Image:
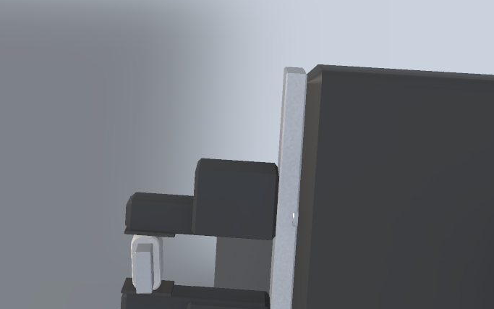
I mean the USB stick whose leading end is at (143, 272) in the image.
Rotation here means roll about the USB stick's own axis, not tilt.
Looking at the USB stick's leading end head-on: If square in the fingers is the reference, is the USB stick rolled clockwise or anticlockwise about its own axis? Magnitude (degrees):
5 deg anticlockwise

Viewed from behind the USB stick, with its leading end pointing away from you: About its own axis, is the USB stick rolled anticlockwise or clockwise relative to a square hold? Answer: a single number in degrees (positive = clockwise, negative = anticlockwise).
+5
